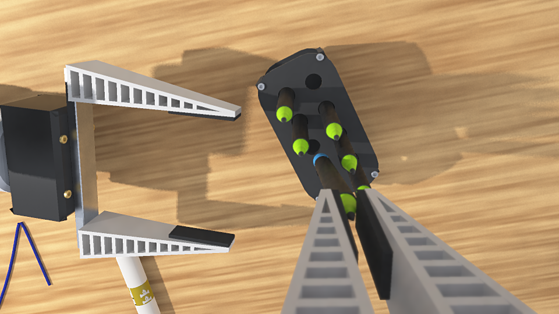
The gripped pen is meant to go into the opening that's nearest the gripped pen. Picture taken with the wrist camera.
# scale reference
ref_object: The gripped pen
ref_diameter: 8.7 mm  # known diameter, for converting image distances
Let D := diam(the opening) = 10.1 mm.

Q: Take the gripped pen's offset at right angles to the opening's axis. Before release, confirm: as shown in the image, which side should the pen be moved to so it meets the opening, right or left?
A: Left

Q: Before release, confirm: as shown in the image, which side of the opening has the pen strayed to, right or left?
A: Right

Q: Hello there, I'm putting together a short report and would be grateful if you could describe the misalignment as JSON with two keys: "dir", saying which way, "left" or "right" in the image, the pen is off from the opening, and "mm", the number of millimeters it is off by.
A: {"dir": "right", "mm": 3.7}

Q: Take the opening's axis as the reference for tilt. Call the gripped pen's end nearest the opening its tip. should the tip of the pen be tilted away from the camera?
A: no

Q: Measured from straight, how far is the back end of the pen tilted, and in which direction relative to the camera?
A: 9°, toward the camera

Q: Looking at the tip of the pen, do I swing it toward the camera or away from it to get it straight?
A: Toward

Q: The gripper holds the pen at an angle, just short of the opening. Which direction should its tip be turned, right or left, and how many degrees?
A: Right, 3 degrees

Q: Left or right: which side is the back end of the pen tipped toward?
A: Right
